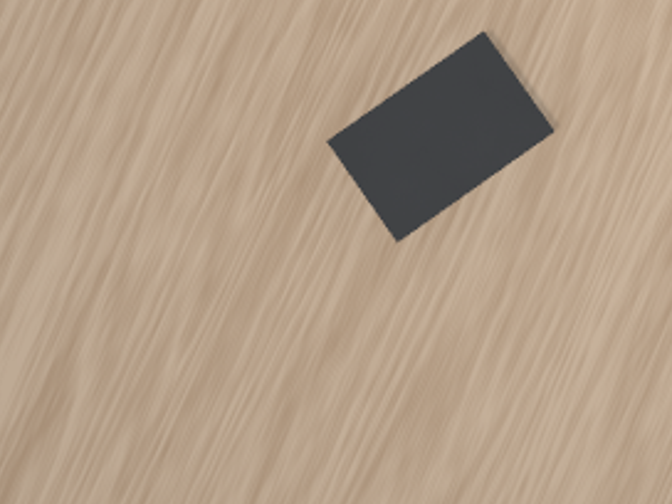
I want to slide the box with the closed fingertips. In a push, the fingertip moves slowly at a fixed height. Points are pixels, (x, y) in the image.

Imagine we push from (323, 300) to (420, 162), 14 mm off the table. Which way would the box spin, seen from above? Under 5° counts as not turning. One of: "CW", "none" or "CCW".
none
